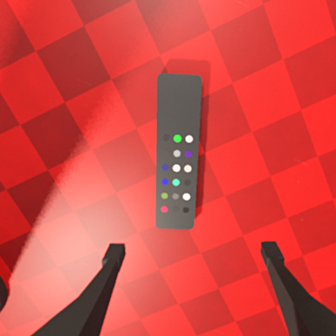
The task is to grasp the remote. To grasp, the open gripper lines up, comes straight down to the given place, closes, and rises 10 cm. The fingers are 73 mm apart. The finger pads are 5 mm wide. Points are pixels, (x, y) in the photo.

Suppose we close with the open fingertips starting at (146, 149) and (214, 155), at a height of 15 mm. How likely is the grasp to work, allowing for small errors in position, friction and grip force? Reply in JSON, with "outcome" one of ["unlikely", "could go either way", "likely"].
{"outcome": "could go either way"}
